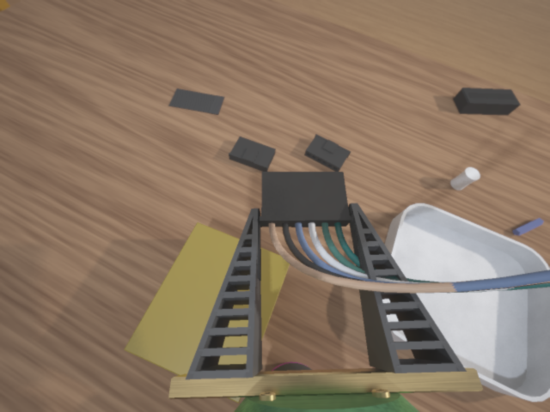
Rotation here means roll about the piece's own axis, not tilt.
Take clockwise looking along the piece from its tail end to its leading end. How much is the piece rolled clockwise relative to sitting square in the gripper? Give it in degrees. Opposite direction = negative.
5
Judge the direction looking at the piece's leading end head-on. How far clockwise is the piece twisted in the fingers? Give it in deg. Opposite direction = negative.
-5
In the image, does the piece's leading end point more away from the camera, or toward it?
away
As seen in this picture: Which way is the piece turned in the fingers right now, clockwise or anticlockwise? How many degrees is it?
clockwise, 5°
